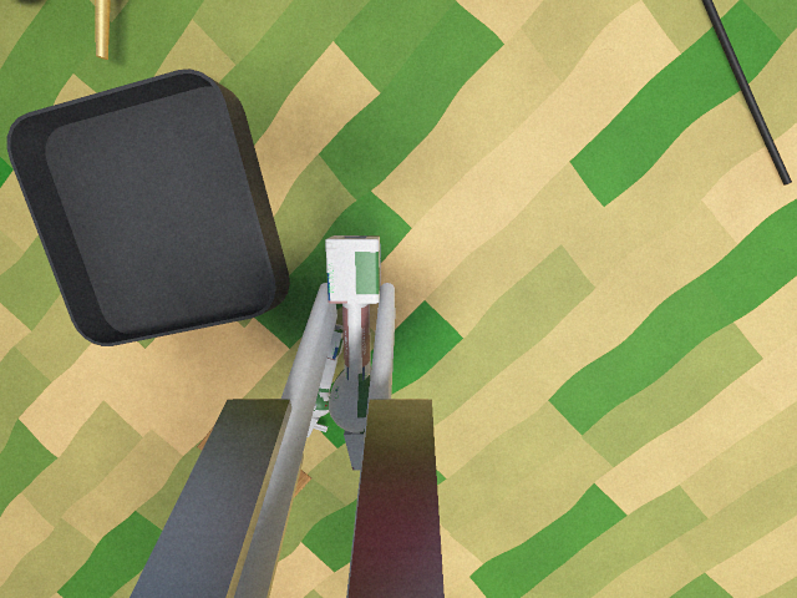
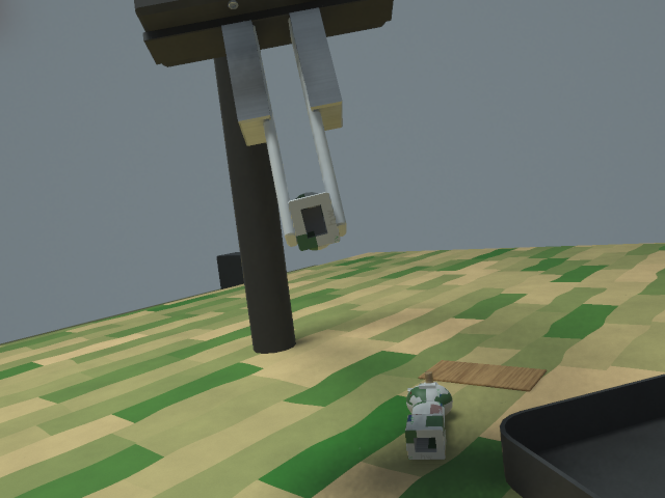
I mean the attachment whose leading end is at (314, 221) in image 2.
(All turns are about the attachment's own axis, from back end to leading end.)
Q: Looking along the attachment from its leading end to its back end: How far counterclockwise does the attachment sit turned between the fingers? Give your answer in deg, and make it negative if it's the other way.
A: 2
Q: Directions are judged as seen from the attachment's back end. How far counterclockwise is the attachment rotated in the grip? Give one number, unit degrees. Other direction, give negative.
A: -2
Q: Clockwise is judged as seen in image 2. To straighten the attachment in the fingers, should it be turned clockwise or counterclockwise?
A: Clockwise
